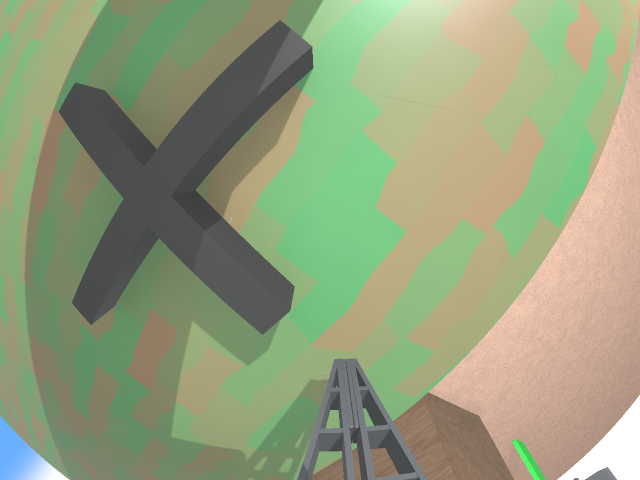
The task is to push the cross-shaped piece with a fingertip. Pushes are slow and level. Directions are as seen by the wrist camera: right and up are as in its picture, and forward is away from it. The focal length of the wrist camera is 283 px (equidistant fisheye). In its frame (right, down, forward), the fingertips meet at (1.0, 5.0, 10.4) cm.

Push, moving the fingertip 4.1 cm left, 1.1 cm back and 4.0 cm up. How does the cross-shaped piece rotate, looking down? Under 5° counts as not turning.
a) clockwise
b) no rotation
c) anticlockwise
b

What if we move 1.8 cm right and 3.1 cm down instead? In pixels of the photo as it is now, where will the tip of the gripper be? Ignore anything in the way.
(382, 425)

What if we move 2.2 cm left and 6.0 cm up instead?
(286, 213)
